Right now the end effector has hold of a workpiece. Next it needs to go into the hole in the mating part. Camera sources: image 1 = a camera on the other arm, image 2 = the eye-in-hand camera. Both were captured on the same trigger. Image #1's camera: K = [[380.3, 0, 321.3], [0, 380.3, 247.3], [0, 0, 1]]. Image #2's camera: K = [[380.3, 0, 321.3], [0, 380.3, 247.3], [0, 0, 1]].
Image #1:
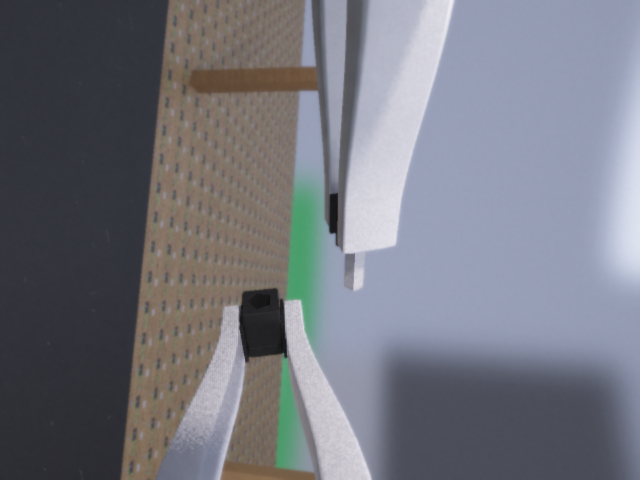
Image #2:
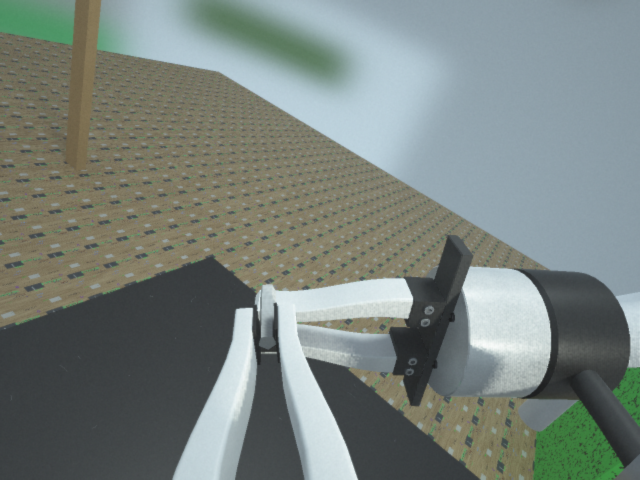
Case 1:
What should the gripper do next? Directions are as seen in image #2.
Turn the workpiece 6° clockwise, as seen from its tail end. Move the workpiece 34 mm farther from the camera. Then slide it straight in.
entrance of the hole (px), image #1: (260, 300)
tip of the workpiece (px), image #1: (353, 284)
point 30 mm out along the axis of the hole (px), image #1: (250, 230)
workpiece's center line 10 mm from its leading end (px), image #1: (354, 263)
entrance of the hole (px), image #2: (269, 343)
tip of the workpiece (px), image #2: (267, 289)
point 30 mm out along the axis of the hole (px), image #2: (271, 393)
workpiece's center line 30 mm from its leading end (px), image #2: (267, 337)
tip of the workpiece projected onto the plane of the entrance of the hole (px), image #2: (267, 287)
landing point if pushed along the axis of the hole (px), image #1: (353, 288)
